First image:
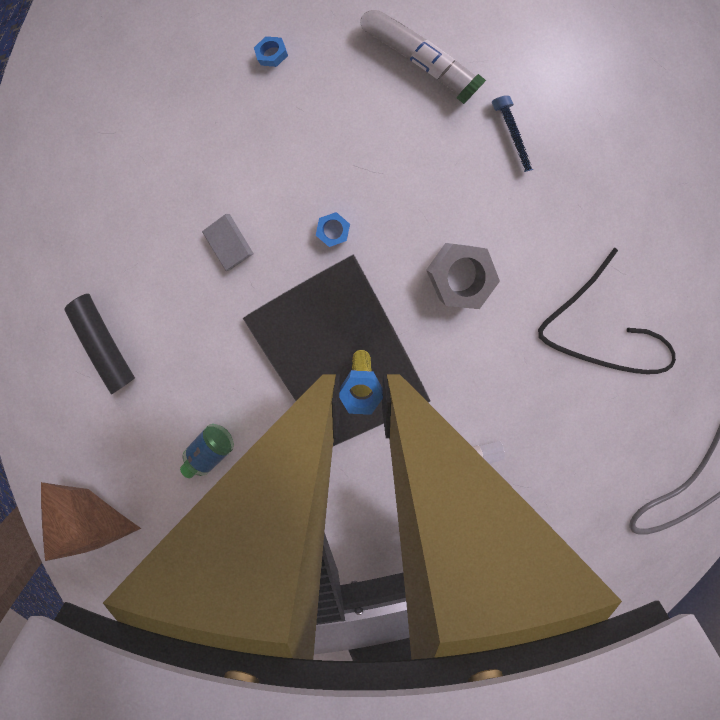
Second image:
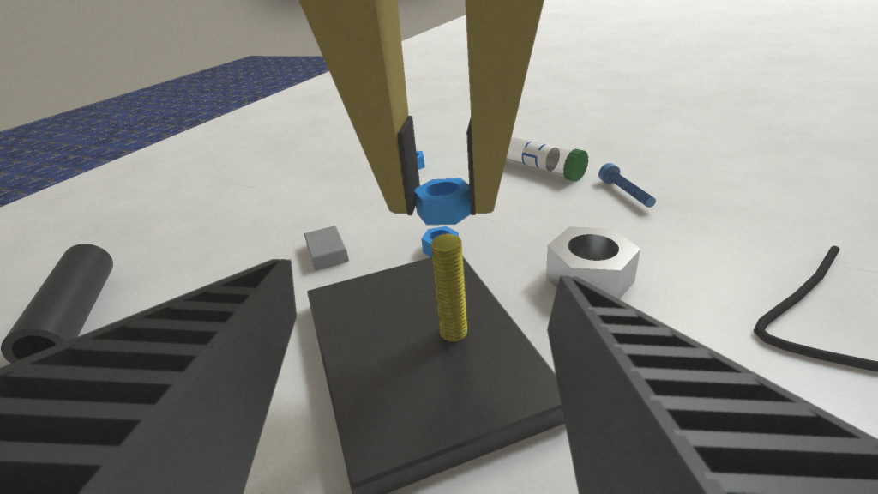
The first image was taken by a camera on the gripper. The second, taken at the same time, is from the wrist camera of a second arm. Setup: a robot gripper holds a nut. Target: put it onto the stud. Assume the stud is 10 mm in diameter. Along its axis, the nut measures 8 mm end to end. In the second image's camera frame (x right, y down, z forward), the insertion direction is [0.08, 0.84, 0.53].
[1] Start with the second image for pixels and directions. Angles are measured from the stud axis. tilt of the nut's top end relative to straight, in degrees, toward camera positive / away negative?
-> -3°
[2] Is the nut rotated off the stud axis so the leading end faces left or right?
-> right
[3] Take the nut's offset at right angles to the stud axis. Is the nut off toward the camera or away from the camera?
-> away from the camera
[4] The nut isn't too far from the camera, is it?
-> Yes, it is.
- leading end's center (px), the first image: (361, 388)
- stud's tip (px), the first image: (361, 387)
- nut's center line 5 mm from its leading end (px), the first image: (361, 393)
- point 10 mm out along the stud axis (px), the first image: (361, 397)
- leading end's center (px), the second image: (445, 213)
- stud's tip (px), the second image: (446, 241)
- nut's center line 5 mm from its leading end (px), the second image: (443, 199)
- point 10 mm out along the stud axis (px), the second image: (444, 213)
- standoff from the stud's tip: 8.2 mm
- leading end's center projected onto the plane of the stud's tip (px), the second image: (447, 235)
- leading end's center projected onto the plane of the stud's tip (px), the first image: (361, 380)
